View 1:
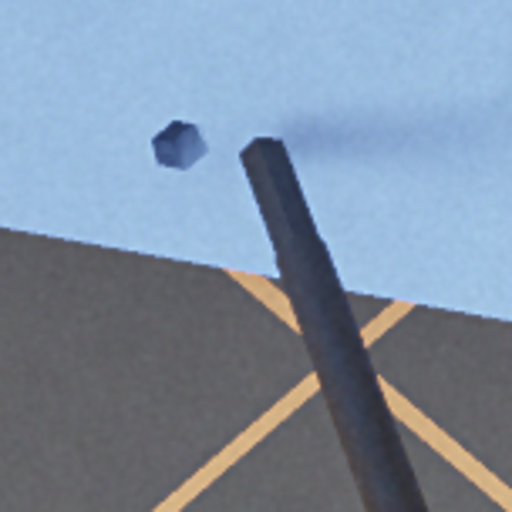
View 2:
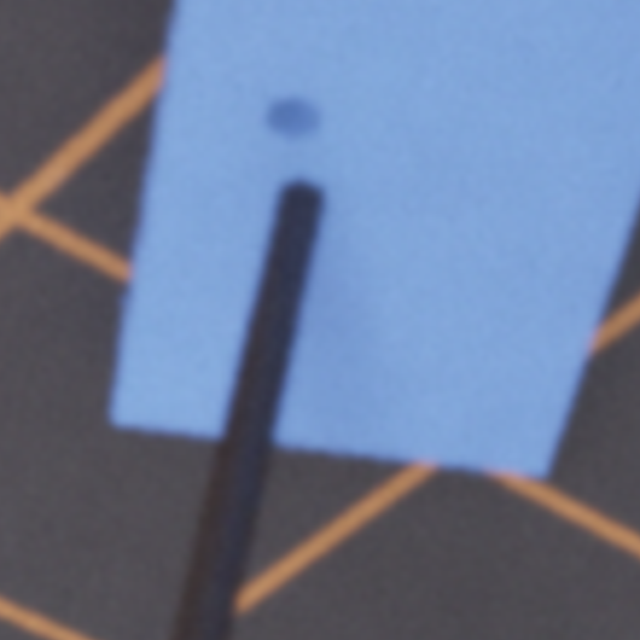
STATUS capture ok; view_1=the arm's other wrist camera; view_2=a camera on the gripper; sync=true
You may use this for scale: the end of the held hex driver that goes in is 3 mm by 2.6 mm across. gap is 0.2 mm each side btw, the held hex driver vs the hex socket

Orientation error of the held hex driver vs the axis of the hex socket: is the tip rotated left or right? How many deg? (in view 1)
right, 6 degrees
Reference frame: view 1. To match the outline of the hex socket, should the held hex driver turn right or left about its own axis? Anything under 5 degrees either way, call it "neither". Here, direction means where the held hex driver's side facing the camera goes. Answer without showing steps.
right
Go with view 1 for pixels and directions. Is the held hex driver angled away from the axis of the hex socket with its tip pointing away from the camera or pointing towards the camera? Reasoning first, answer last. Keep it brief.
If it were straight, the held hex driver would be seen about 32° from end-on
It's seen about 37° from end-on
Its tail end leans 37 - 32 = 5° away from the camera, so its tip points towards the camera
=> towards
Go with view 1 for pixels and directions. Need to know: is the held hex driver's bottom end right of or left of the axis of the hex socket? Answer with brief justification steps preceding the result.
Tip at [263, 154], hex socket at [180, 145]
Gap along the axis ≈ 1.7 mm
Pushed straight in, it lands at [256, 141]
Its miss has a component of 68.2 px right
Scale that way ≈ 17.54 px/mm
Offset = 68.2 / 17.54 = 3.9 mm
=> right
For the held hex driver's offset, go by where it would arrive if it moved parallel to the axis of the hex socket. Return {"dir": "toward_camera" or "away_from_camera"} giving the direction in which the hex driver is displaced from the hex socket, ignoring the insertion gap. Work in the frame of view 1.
{"dir": "away_from_camera"}
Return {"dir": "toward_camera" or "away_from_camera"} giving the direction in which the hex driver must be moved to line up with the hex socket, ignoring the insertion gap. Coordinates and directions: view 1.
{"dir": "toward_camera"}
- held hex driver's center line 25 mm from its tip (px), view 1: [363, 421]
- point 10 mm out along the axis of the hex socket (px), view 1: [225, 227]
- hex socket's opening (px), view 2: [293, 118]
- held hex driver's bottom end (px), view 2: [303, 193]
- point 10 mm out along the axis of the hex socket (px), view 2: [286, 251]
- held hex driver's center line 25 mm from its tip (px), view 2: [226, 529]
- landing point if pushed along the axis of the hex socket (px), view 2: [304, 172]
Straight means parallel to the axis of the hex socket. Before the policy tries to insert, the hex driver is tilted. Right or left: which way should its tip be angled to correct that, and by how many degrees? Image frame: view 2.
Left, 7 degrees
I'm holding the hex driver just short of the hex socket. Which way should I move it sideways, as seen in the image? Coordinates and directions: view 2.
Left.
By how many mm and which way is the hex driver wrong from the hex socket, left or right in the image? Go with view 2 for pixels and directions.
0.8 mm right
